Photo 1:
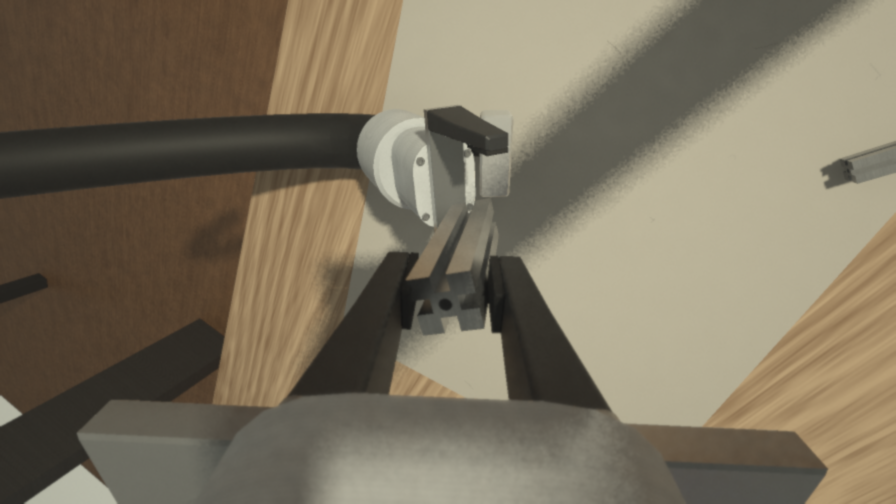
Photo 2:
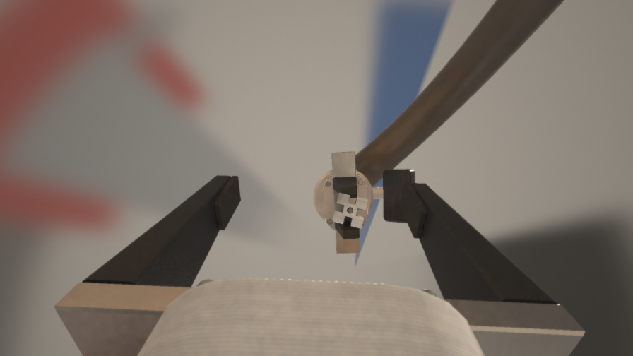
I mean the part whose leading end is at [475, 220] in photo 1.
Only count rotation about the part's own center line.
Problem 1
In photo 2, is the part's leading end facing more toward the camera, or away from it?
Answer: Toward

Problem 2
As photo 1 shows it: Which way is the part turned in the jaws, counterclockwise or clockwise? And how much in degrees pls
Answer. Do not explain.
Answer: Counterclockwise, 16 deg

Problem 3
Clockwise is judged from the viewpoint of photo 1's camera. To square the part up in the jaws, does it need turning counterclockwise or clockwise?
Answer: Clockwise

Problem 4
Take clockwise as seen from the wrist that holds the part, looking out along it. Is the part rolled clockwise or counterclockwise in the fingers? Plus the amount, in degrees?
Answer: Counterclockwise, 16 deg
